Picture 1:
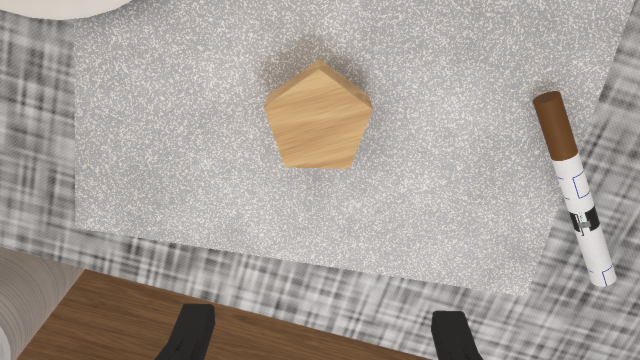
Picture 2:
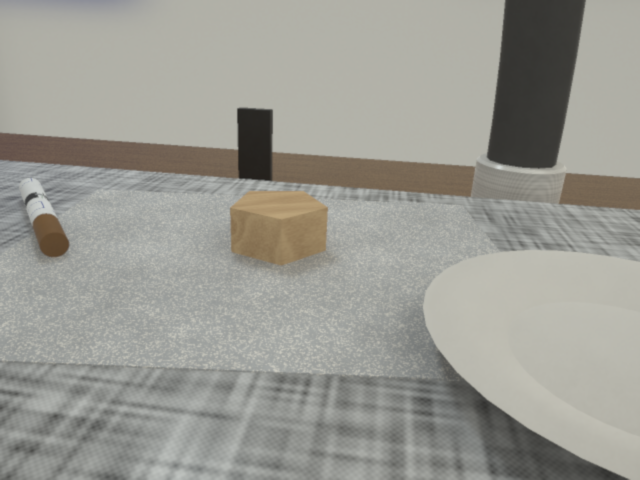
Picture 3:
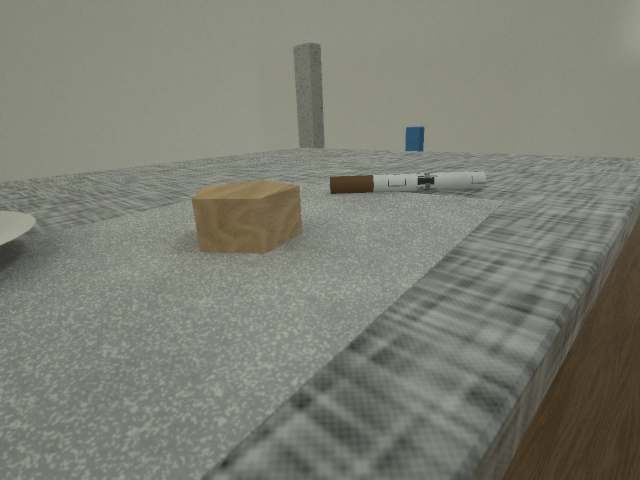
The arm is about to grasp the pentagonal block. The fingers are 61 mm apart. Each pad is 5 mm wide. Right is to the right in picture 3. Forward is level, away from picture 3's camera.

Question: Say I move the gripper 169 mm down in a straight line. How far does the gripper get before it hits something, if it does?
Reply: All the way
